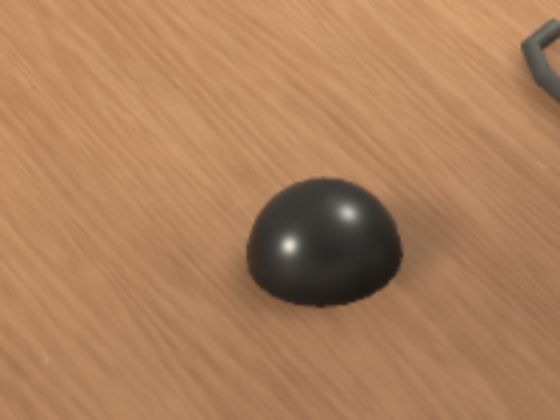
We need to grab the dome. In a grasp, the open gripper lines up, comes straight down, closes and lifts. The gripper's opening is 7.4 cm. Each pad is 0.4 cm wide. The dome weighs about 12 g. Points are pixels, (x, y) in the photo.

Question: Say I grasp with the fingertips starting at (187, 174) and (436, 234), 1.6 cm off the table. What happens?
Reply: It slips out of the fingers as they lift.
